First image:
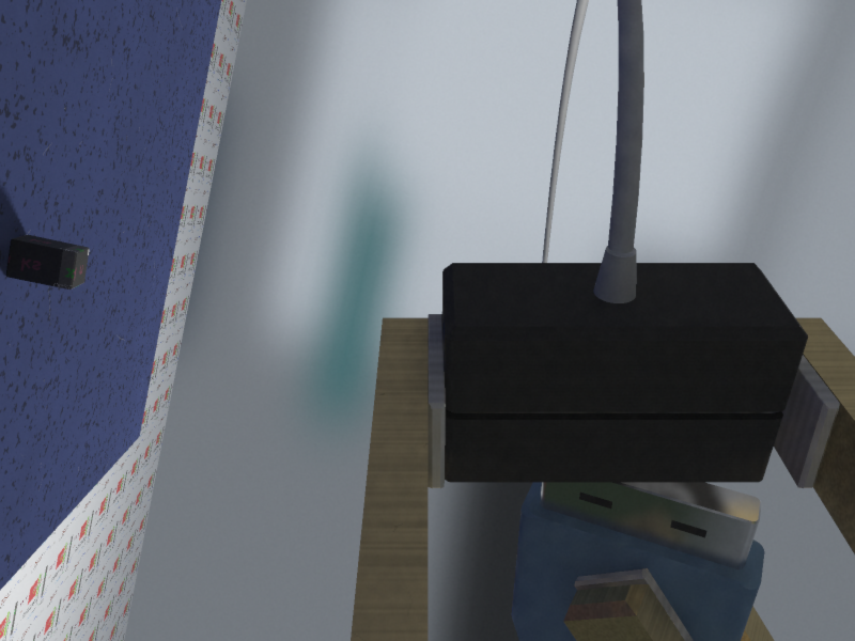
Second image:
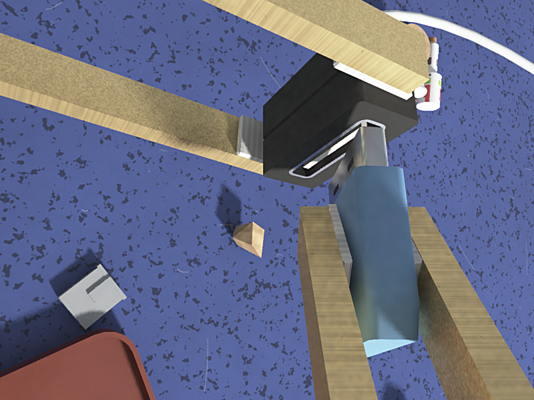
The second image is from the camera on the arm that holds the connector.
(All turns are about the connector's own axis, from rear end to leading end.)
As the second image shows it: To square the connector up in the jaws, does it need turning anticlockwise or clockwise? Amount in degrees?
Anticlockwise, 4°
